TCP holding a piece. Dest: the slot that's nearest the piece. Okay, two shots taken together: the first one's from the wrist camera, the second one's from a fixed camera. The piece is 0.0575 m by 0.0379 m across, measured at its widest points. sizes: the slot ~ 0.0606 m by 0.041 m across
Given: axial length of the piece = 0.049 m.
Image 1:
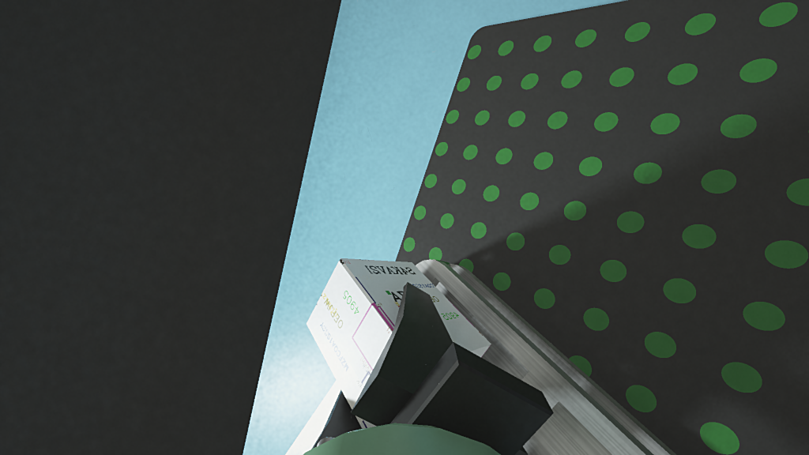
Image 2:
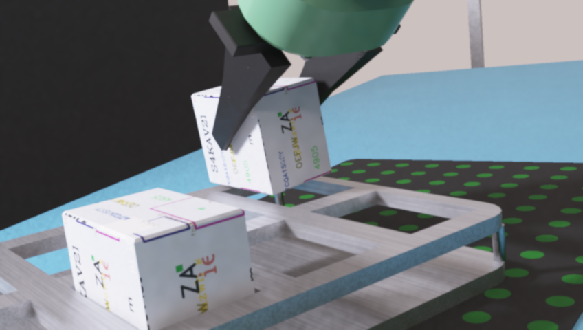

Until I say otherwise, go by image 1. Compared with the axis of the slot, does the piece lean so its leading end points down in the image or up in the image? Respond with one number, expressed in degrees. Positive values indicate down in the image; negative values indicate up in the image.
-3.0
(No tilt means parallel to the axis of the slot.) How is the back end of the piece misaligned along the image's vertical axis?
Tilted down
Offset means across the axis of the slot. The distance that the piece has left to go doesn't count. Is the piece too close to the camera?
No.
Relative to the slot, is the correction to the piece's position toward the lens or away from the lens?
Toward the lens
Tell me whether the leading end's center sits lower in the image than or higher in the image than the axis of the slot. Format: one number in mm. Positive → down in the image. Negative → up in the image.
-12.2
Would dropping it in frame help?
Yes
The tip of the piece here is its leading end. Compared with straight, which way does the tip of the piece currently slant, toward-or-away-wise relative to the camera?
Toward the camera
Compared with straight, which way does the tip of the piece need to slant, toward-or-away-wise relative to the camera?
Away from the camera
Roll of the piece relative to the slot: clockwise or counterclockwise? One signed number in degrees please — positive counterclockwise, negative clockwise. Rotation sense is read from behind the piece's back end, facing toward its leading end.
0.0
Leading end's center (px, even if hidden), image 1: [428, 327]
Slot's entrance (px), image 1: [451, 350]
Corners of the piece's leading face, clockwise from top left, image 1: [413, 264], [489, 343], [446, 399], [382, 314]
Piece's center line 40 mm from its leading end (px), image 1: [369, 338]
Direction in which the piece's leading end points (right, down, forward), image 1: [0.66, 0.12, 0.74]
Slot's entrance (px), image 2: [286, 189]
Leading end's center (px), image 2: [269, 178]
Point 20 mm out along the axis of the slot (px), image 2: [281, 151]
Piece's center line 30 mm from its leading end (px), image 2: [258, 122]
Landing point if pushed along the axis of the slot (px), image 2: [270, 186]
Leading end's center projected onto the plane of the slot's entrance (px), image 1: [433, 326]
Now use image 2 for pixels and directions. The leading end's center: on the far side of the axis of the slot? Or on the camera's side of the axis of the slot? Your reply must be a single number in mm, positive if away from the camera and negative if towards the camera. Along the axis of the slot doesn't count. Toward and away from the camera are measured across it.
12.5
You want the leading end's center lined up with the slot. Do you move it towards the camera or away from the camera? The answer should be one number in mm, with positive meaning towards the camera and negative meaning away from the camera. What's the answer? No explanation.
12.5
